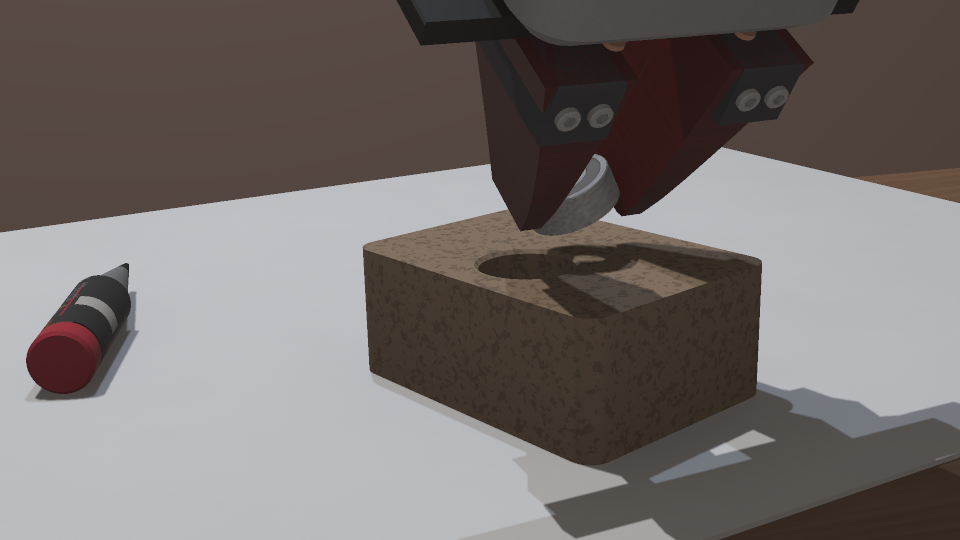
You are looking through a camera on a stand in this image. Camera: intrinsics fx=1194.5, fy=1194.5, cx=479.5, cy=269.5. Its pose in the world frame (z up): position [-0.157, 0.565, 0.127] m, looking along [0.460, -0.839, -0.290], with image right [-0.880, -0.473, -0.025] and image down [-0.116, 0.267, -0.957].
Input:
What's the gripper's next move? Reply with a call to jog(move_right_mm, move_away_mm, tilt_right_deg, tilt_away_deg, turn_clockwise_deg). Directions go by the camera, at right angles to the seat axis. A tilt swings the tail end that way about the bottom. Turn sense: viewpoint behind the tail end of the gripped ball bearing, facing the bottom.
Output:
jog(-12.7, -8.1, 21, 14, 0)
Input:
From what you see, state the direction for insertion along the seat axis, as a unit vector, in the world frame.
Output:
[0.00, 0.00, -1.00]
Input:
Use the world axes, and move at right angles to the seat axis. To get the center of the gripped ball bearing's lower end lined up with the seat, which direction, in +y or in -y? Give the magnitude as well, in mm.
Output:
+y, 12.7 mm
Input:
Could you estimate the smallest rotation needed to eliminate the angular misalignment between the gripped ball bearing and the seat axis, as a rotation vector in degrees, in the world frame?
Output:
[22, -13, 0]
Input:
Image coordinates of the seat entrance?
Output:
(527, 263)
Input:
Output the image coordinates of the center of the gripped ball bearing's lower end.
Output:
(574, 207)
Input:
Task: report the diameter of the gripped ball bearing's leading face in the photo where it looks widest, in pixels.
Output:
94 px
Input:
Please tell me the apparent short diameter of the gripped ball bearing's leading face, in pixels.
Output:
42 px
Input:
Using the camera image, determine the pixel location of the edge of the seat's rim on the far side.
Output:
(528, 249)
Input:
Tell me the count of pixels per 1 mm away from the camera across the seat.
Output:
1.1
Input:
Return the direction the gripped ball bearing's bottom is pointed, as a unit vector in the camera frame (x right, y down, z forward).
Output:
[0.39, 0.79, 0.46]
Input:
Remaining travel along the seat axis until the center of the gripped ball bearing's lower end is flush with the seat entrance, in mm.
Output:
13.0 mm
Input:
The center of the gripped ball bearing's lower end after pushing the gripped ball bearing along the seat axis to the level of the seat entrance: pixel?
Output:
(575, 254)
